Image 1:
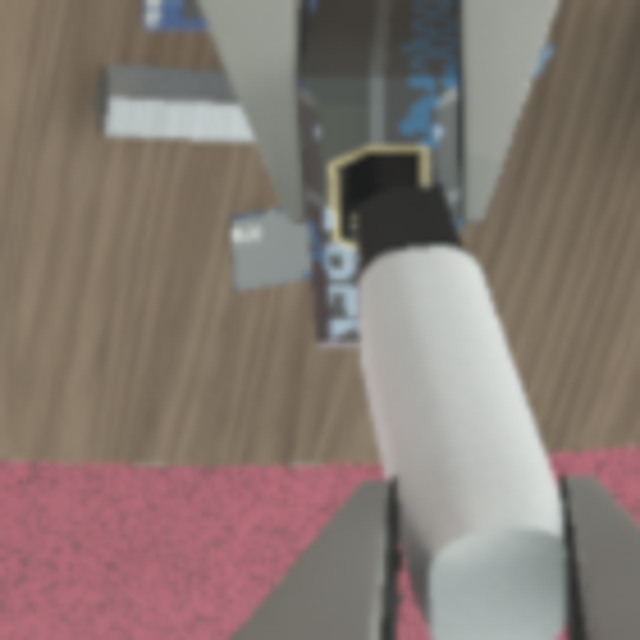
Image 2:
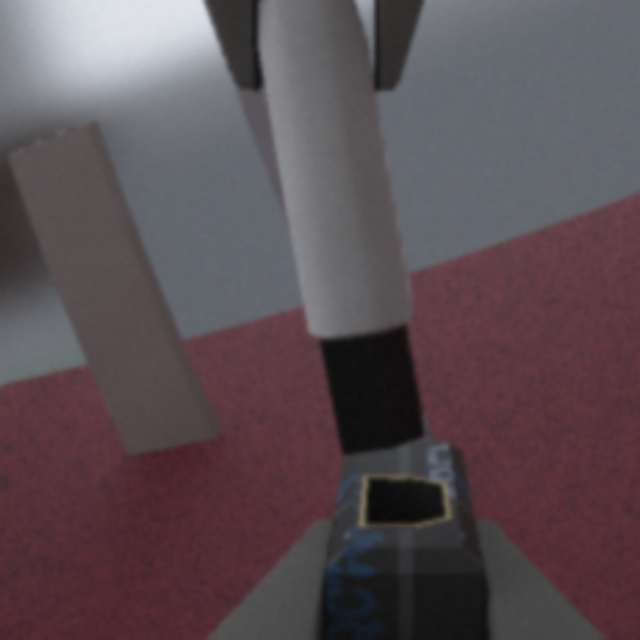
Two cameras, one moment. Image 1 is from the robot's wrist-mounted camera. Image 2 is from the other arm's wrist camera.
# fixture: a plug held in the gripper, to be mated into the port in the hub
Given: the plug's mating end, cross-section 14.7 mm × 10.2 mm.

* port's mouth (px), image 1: (380, 203)
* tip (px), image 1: (398, 240)
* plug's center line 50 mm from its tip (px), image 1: (482, 543)
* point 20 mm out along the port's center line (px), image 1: (373, 296)
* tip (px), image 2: (384, 430)
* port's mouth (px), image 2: (405, 500)
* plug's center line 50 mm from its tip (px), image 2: (316, 52)
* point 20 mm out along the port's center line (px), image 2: (405, 365)
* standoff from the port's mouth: 12 mm
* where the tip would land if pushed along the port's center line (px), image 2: (385, 507)
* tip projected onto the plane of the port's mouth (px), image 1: (401, 188)

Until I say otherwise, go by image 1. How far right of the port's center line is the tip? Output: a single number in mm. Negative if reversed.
2

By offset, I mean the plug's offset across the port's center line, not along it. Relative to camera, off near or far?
Near

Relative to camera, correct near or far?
Far

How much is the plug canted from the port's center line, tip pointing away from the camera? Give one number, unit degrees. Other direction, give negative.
-0.2

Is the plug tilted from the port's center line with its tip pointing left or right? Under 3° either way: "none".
left

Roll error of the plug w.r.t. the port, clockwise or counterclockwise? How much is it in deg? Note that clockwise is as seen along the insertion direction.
0.0°

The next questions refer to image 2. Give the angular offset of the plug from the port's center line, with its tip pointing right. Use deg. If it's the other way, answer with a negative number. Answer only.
9.7

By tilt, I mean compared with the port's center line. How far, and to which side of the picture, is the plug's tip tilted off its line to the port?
9.7° to the right
